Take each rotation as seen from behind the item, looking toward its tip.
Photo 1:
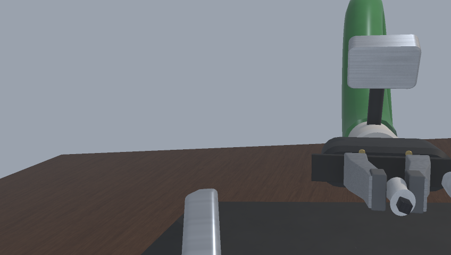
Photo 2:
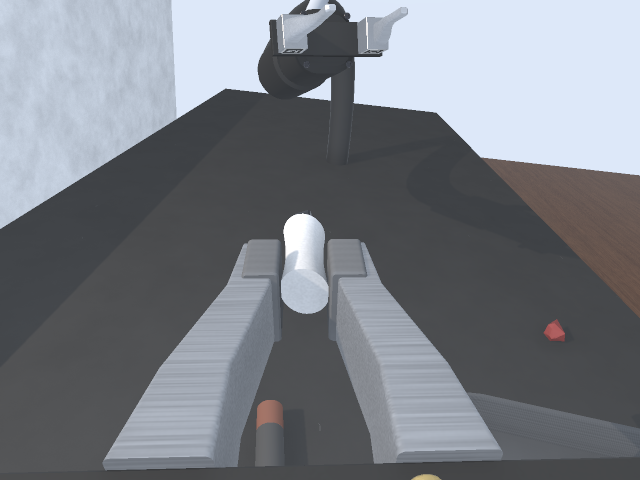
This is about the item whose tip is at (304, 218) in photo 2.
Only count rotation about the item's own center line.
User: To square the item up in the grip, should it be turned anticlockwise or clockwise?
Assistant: clockwise
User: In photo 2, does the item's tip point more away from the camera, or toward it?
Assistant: away
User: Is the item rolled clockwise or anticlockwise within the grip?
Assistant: anticlockwise
